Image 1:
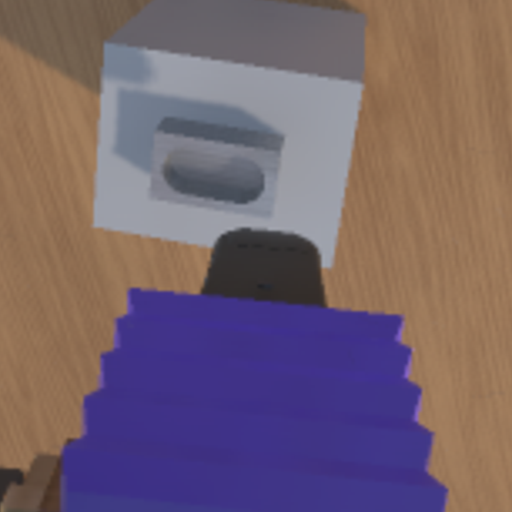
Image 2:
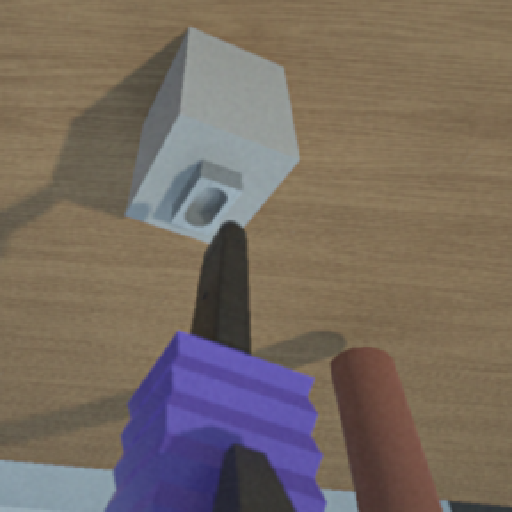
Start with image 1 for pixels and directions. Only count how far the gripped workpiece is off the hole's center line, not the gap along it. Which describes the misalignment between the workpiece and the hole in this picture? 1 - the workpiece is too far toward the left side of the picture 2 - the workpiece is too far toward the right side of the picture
2

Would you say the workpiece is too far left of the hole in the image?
No

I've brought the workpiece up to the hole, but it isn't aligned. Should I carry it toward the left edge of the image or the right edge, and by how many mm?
The left edge, 15.5 mm

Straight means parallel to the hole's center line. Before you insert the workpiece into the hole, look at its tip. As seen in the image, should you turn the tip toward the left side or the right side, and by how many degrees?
The right side, 3 degrees

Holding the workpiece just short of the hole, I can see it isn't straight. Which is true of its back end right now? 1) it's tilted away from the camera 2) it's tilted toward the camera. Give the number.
2

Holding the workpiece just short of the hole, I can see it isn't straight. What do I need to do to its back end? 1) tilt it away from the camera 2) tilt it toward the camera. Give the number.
1

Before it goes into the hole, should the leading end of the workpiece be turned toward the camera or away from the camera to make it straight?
toward
